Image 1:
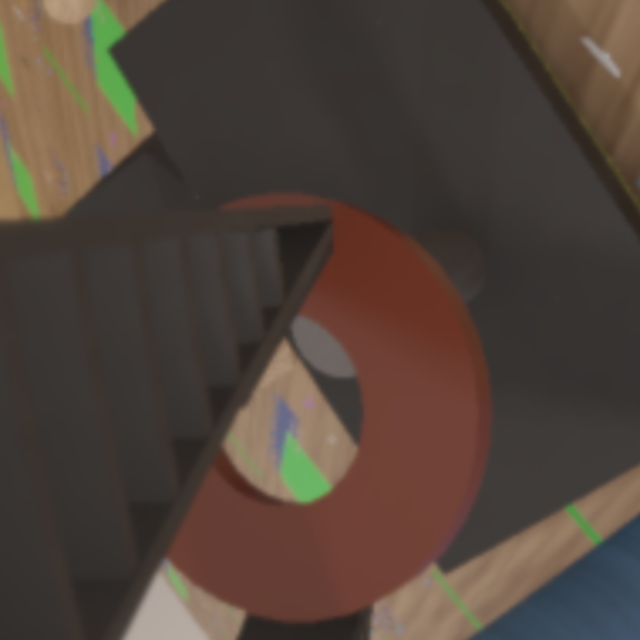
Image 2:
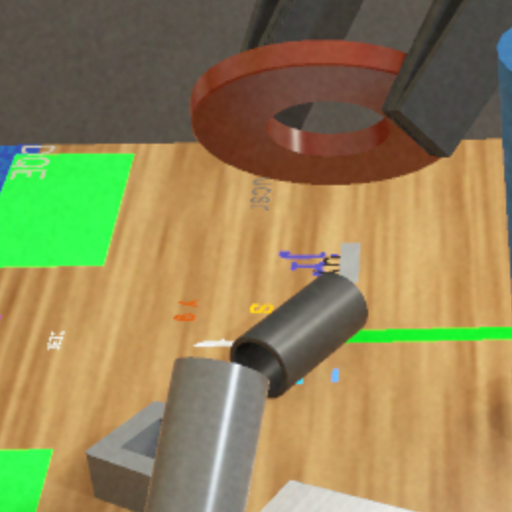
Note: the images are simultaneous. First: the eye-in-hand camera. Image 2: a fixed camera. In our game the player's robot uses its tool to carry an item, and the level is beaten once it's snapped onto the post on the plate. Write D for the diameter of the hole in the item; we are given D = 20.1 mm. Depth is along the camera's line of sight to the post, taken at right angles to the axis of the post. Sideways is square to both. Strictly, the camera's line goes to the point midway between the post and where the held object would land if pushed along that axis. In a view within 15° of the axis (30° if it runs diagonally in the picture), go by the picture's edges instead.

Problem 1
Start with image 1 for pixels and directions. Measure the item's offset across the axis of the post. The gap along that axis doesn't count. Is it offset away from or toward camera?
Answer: Toward

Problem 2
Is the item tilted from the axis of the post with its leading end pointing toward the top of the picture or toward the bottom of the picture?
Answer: down
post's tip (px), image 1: (339, 326)
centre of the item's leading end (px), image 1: (294, 407)
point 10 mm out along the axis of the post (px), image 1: (313, 341)
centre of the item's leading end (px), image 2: (328, 129)
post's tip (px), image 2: (221, 372)
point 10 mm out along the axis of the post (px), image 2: (233, 311)
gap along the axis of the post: 46 mm
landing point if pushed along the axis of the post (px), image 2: (279, 396)
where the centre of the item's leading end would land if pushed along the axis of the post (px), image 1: (421, 323)

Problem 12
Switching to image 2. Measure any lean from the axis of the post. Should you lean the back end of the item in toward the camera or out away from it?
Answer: toward

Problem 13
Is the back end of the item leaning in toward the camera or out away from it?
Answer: away
